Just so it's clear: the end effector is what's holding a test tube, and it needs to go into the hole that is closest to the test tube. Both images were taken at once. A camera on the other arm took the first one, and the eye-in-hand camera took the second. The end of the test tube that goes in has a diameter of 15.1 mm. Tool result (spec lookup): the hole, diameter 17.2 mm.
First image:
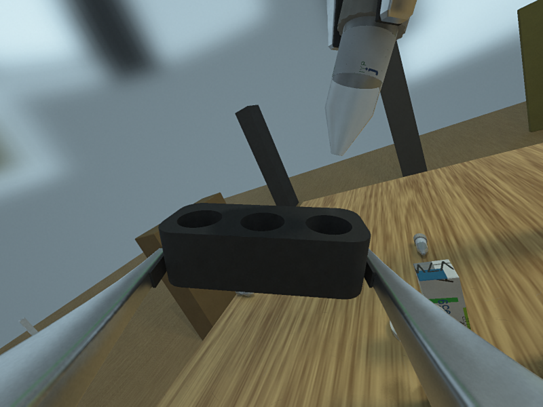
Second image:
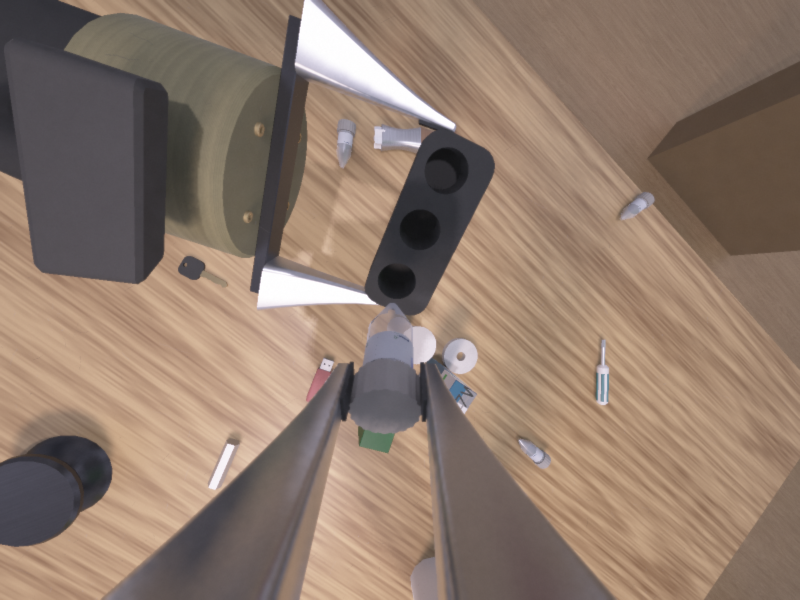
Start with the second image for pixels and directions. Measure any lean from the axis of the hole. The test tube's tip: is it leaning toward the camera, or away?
toward
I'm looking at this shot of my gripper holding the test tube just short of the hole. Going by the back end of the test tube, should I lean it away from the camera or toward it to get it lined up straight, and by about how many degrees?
Toward the camera, 11°
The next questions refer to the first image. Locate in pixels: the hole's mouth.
(328, 224)
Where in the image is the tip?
(336, 154)
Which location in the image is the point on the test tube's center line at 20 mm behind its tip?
(354, 90)
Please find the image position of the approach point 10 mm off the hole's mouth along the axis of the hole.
(330, 199)
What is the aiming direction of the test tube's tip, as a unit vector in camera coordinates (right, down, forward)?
[-0.19, 0.94, 0.28]
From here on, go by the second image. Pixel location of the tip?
(392, 306)
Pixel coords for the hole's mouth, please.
(396, 281)
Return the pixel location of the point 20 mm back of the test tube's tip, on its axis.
(389, 343)
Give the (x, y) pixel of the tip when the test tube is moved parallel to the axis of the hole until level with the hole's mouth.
(394, 281)
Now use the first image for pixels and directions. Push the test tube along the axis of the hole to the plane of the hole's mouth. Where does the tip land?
(329, 224)
